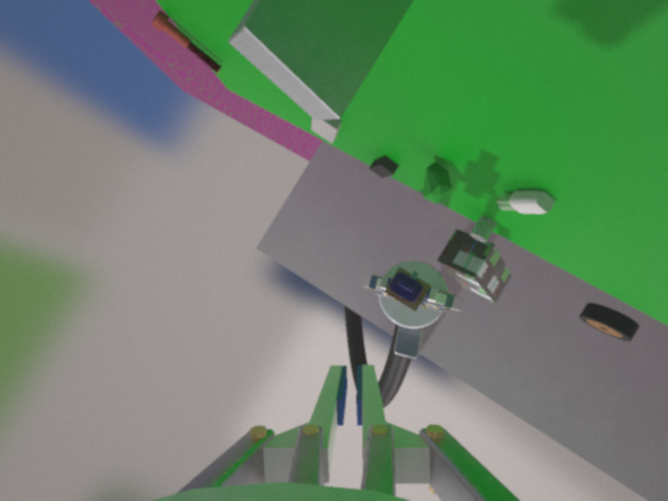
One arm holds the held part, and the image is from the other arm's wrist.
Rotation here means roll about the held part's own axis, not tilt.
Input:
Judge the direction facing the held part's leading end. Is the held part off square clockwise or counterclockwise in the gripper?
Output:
clockwise
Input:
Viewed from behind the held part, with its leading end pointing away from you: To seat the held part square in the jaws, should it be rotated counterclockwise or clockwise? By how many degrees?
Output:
17.6 deg clockwise
